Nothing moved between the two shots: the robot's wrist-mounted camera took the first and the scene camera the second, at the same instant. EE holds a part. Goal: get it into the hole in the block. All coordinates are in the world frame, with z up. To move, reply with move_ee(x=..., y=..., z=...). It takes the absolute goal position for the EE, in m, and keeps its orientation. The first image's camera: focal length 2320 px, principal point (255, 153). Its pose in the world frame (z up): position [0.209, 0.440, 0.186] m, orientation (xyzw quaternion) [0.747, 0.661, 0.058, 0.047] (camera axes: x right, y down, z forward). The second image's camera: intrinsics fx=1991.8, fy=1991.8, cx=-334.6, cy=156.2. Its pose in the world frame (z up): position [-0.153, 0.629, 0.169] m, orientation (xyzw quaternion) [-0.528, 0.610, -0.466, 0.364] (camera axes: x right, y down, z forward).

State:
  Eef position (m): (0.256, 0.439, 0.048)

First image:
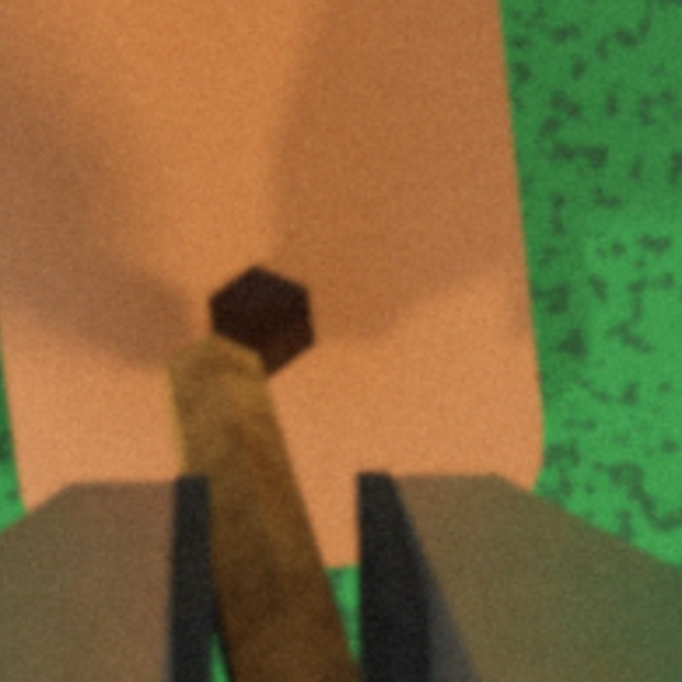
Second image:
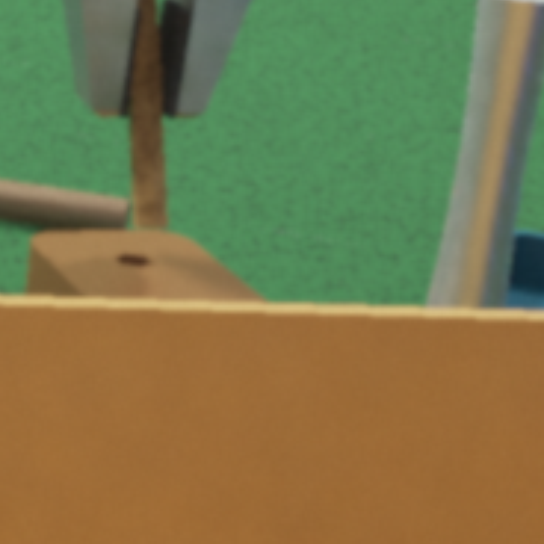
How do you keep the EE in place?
move_ee(x=0.256, y=0.439, z=0.048)
